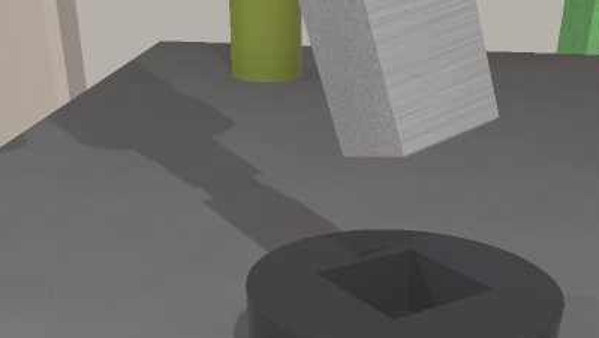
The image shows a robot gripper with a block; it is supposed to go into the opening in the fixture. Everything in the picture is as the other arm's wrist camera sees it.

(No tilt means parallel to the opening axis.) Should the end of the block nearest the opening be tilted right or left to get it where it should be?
left

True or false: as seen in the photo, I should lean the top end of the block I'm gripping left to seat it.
False

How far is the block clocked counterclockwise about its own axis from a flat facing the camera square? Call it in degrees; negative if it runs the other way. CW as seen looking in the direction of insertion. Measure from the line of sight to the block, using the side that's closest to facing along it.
33

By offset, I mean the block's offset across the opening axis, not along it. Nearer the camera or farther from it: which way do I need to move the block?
Nearer the camera.

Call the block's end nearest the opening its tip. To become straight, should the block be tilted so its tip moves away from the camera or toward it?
It should be tilted so its tip moves away from the camera.

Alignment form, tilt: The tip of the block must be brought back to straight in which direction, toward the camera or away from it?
The tip must be brought back 3° away from the camera.
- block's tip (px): (418, 139)
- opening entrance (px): (404, 275)
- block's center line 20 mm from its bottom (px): (397, 54)
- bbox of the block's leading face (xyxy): [345, 119, 496, 157]
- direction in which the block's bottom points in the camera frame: [0.28, 0.87, 0.40]
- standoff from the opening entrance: 35.0 mm
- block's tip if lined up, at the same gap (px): (415, 141)
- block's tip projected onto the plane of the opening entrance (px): (407, 271)
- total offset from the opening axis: 2.8 mm
